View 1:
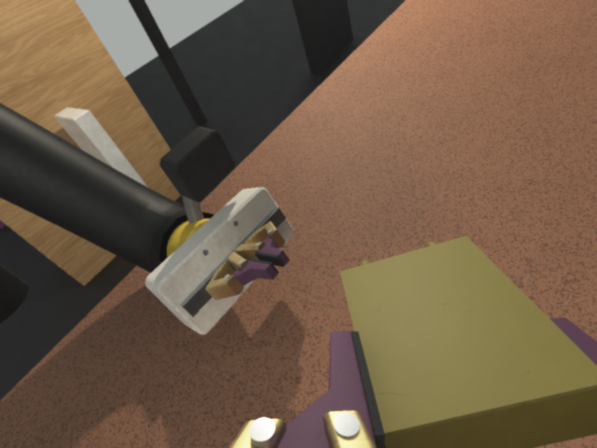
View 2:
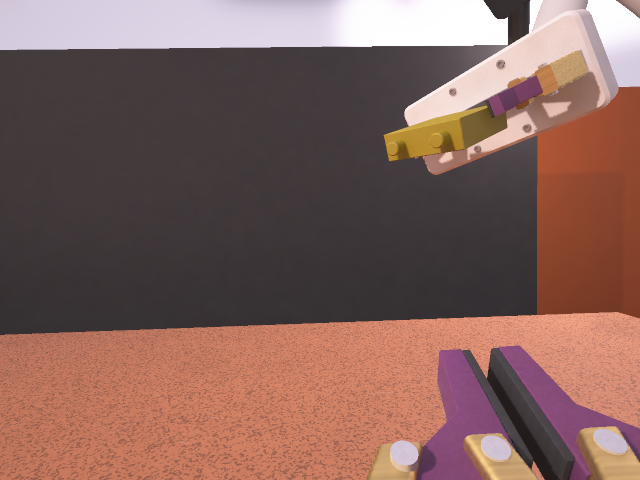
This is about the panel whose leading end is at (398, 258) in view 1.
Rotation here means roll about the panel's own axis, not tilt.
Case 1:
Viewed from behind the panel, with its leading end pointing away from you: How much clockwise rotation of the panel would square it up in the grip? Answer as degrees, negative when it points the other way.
14
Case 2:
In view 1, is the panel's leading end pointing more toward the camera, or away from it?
Away
